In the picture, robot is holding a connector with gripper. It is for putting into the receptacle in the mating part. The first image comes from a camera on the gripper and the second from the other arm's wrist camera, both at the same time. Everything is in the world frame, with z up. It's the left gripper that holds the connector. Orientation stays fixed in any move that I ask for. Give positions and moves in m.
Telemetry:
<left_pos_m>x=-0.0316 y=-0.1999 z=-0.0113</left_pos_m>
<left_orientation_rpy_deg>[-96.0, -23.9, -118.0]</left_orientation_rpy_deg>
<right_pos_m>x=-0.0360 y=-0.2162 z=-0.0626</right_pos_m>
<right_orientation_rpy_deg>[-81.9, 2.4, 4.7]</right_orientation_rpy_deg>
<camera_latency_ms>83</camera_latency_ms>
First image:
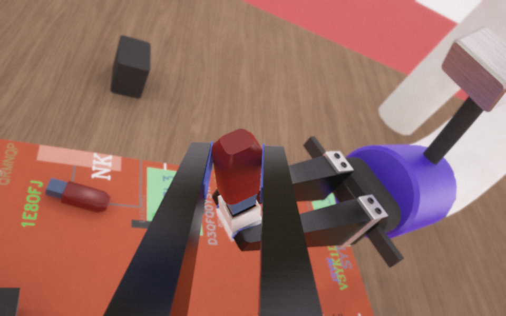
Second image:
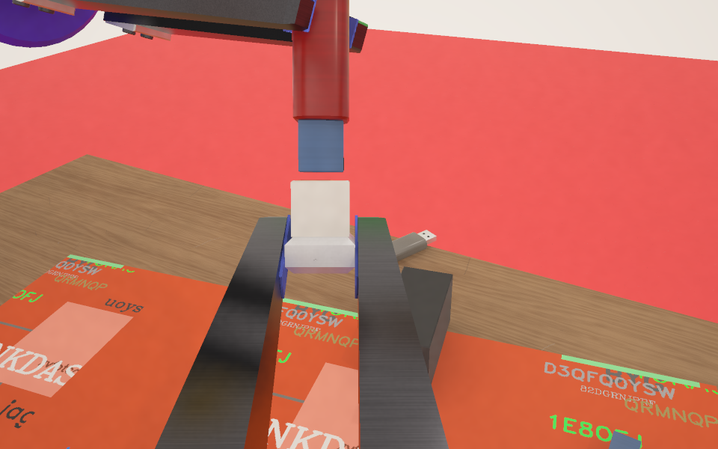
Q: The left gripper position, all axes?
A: x=-0.0316 y=-0.1999 z=-0.0113
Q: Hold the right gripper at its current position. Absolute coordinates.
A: x=-0.0360 y=-0.2162 z=-0.0626
